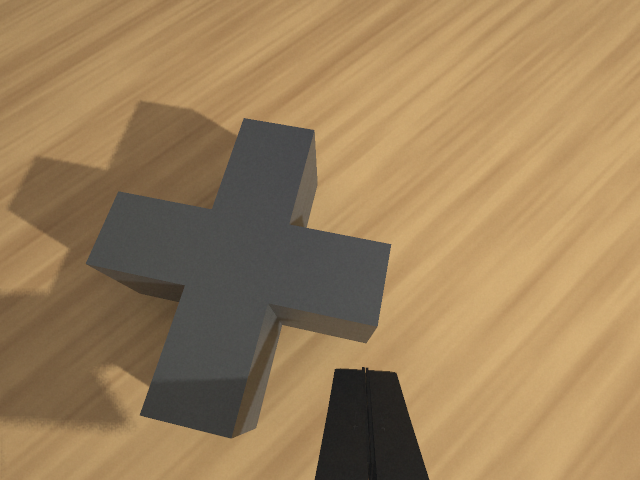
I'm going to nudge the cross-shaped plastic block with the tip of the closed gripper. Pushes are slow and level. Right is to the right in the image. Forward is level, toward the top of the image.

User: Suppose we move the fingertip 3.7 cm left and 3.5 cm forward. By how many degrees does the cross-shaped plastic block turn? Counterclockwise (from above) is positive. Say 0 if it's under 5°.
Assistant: 0

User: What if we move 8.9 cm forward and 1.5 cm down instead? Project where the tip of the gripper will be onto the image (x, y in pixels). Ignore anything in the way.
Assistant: (351, 125)
